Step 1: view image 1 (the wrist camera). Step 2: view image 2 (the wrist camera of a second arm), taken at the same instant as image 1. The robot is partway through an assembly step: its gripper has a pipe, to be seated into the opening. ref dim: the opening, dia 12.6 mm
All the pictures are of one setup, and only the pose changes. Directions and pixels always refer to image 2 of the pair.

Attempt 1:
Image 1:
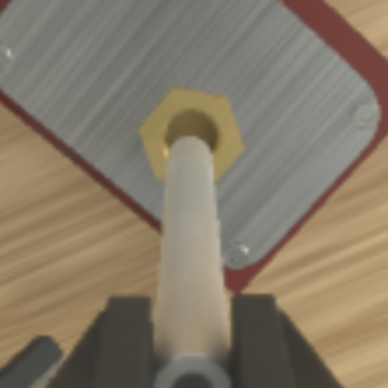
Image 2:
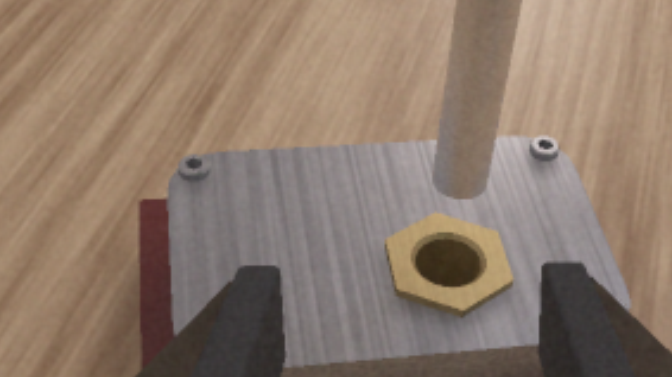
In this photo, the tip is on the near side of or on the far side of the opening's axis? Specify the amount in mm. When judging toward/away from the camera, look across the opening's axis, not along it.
Near side, 0.4 mm
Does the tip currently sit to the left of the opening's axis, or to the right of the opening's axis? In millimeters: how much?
Left, 0.4 mm
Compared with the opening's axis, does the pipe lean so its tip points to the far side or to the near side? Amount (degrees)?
0°
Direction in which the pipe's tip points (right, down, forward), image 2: [-0.08, 0.66, 0.74]
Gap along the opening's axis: 20.1 mm

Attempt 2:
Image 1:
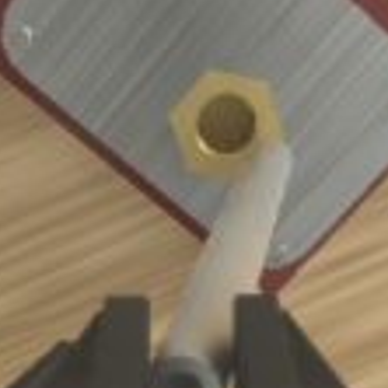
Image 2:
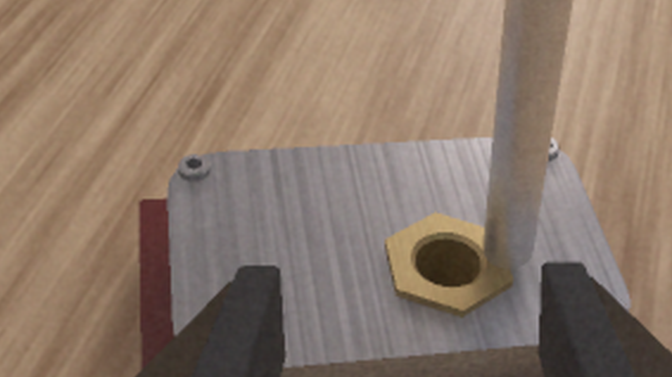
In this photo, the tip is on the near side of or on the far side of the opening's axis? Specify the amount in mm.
Far side, 4.9 mm
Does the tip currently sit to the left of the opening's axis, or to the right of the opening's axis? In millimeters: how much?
Right, 10.6 mm
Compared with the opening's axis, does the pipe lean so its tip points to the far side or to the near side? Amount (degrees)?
Far side, 8°
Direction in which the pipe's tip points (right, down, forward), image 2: [0.01, 0.57, 0.82]
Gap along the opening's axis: 0.9 mm

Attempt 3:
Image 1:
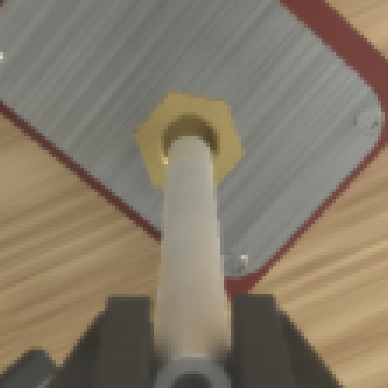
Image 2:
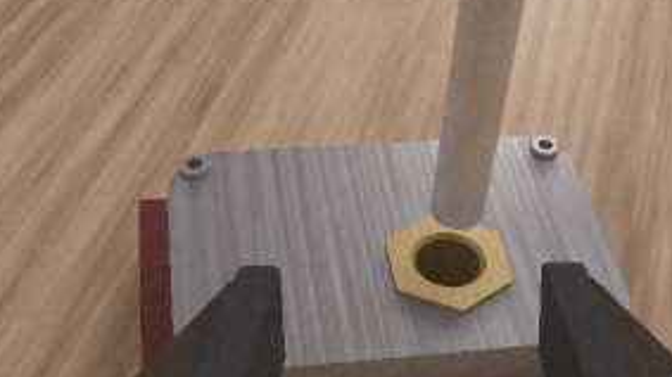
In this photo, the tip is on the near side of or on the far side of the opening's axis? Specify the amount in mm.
0.0 mm
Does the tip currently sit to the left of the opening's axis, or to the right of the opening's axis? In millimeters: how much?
0.0 mm
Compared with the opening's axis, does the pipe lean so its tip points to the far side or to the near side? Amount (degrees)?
0°
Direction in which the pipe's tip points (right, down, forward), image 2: [-0.08, 0.66, 0.74]
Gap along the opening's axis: 12.6 mm
